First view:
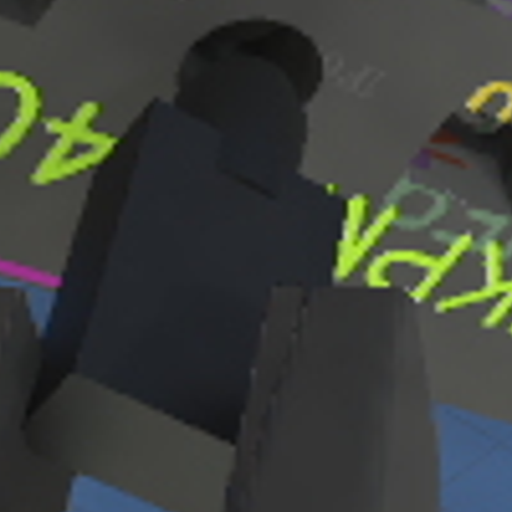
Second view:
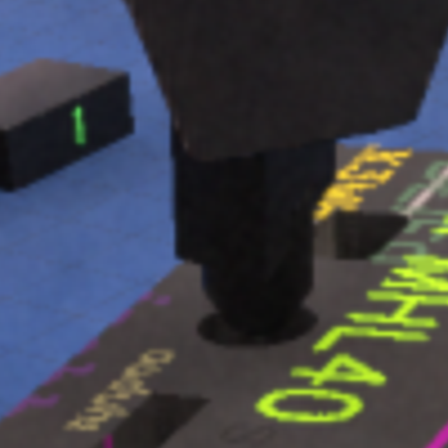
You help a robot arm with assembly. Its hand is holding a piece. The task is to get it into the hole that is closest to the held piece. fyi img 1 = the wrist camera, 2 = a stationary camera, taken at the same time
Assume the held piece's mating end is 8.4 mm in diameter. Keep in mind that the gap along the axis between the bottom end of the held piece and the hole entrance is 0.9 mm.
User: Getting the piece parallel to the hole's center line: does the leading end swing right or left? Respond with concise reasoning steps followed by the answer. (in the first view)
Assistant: Leading end at (248, 86)
20 mm back along its center line: (188, 322)
If it were straight, that would be at (295, 313)
The difference has a component of 106.3 px left
At about 18.29 px/mm, that's 106.3 / 18.29 = 5.8 mm
Its tail end leans asin(5.8 / 20) = 17° that way, so its leading end points right
Final answer: left
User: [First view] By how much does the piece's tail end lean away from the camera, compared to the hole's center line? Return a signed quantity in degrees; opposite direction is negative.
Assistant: 0
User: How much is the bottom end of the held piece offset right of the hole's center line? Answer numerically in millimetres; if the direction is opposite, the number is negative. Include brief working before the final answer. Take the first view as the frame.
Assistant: Leading end at (248, 86), hole at (251, 75)
Gap along the axis ≈ 0.9 mm
Pushed straight in, it lands at (246, 76)
Its miss has a component of 4.6 px left
Scale that way ≈ 16.25 px/mm
Offset = 4.6 / 16.25 = 0.3 mm
Final answer: -0.3
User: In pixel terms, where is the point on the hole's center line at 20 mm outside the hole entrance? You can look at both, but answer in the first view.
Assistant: (297, 300)
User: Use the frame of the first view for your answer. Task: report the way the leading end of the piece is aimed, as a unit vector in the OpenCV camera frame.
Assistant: [0.00, -0.69, 0.72]
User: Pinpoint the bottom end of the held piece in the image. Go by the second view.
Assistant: (258, 313)
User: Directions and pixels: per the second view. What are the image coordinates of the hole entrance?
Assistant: (257, 323)
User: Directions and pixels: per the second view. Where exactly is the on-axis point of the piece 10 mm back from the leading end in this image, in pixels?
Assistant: (256, 204)
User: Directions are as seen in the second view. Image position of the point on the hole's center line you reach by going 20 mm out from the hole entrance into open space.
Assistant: (234, 64)
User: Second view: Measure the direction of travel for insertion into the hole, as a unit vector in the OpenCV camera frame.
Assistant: [0.08, 0.87, 0.48]
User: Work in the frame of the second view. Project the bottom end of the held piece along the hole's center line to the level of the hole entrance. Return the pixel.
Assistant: (259, 325)
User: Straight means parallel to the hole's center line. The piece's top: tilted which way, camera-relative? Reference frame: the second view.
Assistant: Toward the camera.
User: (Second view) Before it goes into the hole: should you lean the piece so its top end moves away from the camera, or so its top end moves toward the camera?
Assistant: away
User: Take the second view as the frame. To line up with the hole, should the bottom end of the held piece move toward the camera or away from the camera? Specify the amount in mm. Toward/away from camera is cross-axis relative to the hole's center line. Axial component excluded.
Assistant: away, 0.3 mm
